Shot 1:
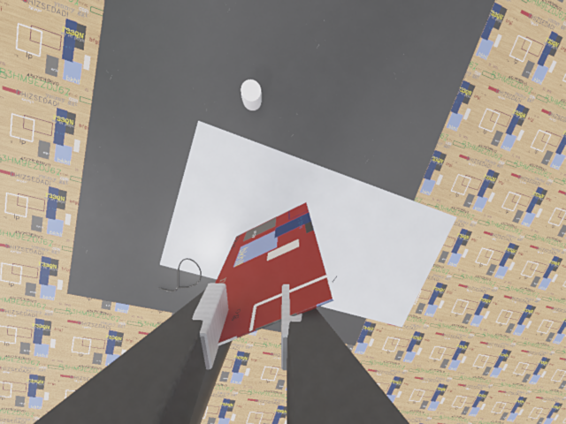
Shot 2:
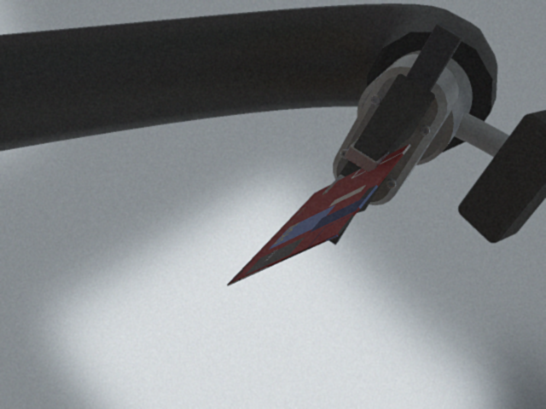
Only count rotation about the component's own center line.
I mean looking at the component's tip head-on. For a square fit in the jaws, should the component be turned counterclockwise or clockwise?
Counterclockwise

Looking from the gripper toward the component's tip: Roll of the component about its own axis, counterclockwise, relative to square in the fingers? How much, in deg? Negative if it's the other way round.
28

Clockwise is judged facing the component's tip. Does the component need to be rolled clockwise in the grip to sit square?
No

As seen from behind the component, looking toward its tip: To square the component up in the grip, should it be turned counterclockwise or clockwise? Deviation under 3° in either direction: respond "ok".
Clockwise

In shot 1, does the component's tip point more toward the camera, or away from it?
Away
